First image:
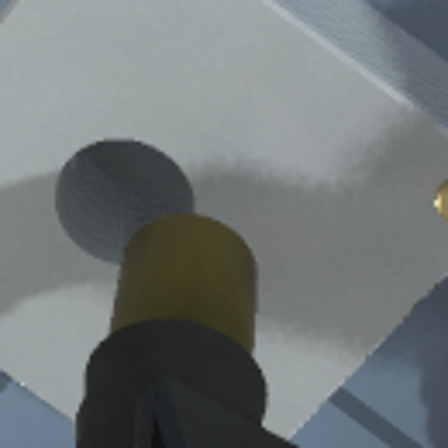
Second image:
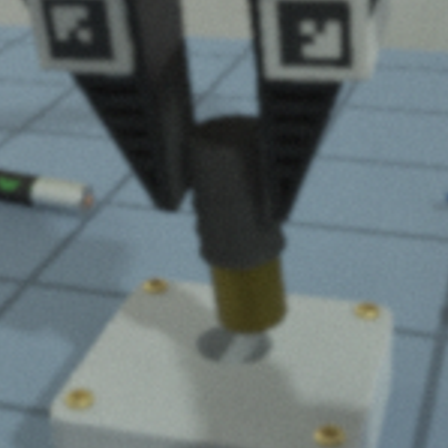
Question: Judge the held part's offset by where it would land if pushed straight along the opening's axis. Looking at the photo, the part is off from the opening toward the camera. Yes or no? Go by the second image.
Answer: Yes

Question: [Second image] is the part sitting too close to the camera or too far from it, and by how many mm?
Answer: too close to the camera, 8.0 mm

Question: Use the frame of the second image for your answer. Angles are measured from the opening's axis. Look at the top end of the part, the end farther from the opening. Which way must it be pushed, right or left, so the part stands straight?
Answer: Right

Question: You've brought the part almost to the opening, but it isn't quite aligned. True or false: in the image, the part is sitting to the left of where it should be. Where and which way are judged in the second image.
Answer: False

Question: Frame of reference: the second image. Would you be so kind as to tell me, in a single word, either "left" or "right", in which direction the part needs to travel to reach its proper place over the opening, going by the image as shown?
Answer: left

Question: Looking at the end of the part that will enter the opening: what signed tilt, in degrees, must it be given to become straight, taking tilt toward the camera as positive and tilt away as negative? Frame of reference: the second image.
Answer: 3.6°

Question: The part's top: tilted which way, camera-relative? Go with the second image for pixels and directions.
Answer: Toward the camera.

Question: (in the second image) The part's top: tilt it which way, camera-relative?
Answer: Away from the camera.
